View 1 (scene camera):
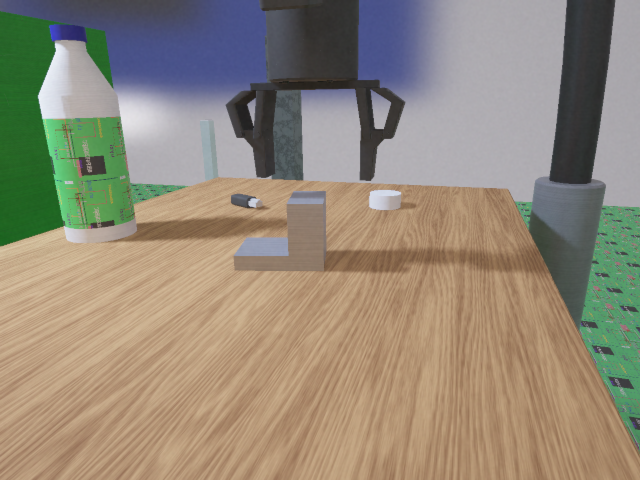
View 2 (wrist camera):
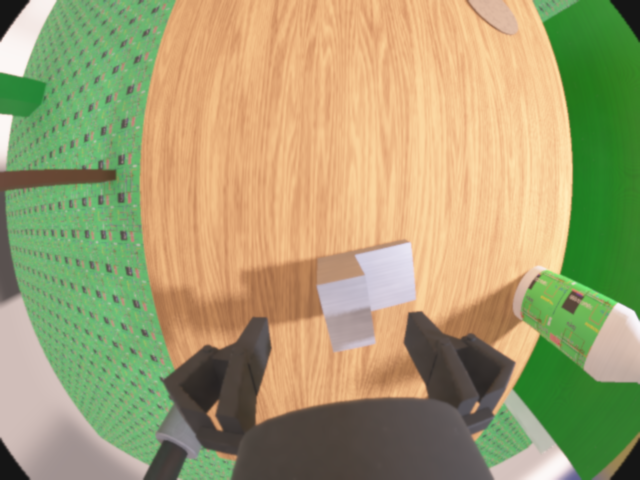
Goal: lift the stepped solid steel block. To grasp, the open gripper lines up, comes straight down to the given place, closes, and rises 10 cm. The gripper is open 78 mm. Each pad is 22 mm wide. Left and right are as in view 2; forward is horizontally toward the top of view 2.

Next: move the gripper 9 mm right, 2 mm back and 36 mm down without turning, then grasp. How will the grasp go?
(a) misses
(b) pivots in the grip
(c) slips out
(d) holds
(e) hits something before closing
d
